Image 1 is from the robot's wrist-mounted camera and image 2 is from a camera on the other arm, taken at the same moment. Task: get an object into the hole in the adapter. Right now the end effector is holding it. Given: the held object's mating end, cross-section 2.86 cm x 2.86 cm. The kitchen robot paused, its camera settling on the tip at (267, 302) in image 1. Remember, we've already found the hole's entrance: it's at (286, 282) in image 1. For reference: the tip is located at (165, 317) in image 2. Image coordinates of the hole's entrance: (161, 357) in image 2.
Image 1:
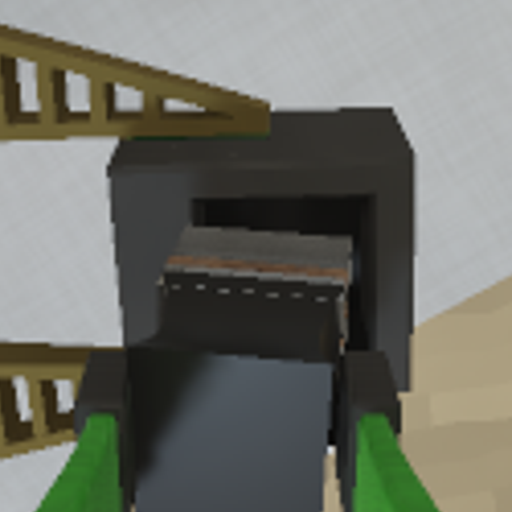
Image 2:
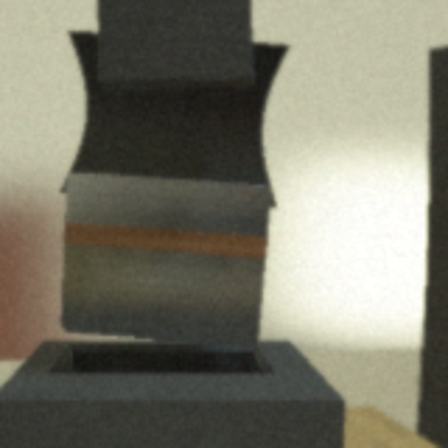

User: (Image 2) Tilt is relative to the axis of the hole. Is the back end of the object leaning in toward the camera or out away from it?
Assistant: toward
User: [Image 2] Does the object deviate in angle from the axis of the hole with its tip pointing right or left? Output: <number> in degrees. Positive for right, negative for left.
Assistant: -4
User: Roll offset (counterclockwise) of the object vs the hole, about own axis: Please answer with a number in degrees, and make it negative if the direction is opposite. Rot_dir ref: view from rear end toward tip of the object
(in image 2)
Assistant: -4
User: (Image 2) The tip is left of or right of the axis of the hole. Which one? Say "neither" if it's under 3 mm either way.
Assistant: neither
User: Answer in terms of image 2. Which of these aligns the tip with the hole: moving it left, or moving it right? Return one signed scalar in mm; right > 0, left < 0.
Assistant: -1
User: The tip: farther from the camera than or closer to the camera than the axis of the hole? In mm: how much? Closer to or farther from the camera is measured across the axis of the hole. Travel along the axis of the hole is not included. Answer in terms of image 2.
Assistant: 4 mm closer
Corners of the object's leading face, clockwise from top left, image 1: (191, 226), (348, 238), (339, 374), (192, 360)
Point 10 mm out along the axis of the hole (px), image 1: (287, 305)
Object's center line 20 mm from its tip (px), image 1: (250, 361)
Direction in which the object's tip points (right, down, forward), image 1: [0.16, -0.45, 0.88]
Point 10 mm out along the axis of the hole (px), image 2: (161, 295)
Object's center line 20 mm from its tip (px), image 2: (173, 190)
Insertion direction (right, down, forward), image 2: [0.00, 0.98, 0.17]
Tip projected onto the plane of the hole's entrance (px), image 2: (165, 361)
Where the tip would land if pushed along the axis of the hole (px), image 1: (266, 286)
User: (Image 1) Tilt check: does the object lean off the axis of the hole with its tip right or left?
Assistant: Right
